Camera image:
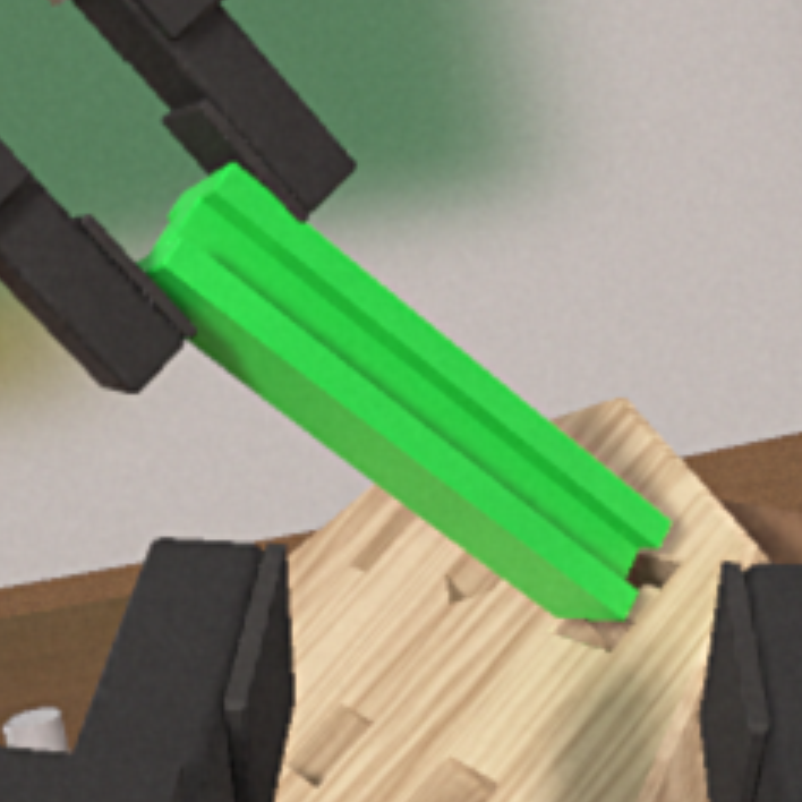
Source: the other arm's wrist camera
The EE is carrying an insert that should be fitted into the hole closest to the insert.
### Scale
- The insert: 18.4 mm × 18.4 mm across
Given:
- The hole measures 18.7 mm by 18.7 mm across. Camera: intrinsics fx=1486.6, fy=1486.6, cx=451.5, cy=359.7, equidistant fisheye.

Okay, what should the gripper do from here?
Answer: Swing the insert's rear end 8° right and 2° to the far side, pivoting on its tip. Turn it 10° clockwise, as seen from its rear end. Shift the insert 2.7 mm left and 1.1 mm to the far side. Then slide it straight in.

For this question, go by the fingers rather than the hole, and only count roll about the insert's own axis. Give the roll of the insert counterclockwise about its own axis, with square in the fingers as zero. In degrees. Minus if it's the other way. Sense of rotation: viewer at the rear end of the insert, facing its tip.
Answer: 10

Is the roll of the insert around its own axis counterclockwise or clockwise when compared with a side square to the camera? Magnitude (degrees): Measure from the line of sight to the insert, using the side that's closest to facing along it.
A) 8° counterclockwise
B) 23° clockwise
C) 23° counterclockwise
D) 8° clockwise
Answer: C
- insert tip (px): x=615, y=572
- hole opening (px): x=614, y=596
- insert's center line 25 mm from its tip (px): x=506, y=488
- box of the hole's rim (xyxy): [557, 547, 674, 649]
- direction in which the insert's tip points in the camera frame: [0.72, 0.59, 0.36]
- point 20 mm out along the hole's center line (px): x=541, y=516
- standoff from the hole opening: 4.0 mm
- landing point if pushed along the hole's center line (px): x=629, y=587
